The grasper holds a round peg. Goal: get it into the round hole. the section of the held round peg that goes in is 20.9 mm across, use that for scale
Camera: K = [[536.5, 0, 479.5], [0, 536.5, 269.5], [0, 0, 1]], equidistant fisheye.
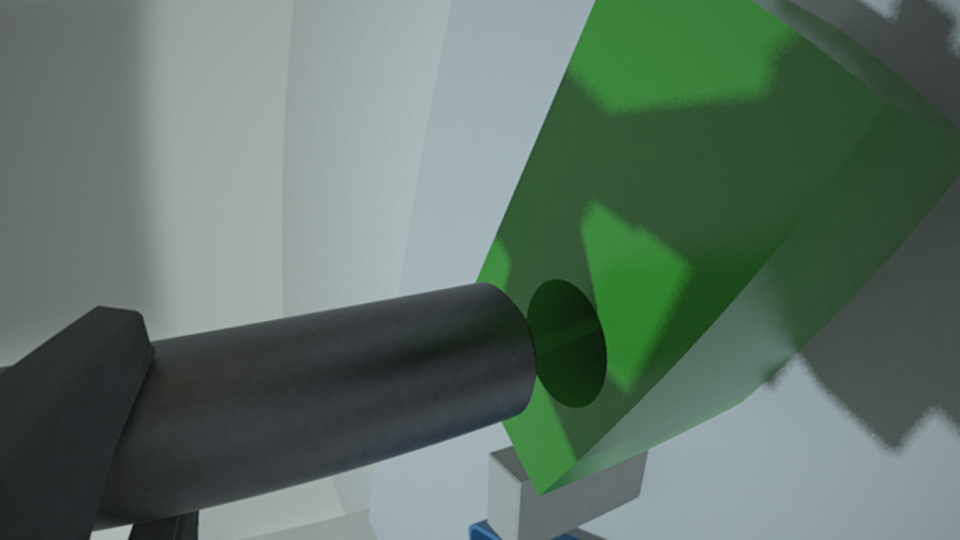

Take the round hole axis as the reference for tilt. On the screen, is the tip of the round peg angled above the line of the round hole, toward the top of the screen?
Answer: Yes
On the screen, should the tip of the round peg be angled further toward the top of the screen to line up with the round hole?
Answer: No
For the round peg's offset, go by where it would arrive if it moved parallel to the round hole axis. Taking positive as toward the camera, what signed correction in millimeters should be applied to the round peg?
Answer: -0.7 mm
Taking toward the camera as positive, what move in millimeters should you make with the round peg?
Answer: -0.7 mm
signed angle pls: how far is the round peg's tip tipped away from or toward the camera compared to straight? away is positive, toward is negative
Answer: +3°
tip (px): (502, 348)
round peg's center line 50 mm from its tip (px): (155, 429)
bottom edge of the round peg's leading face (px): (516, 401)
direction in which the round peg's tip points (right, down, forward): [0.83, -0.14, 0.53]
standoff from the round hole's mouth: 11.6 mm
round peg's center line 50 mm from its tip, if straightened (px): (154, 414)
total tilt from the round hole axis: 4°
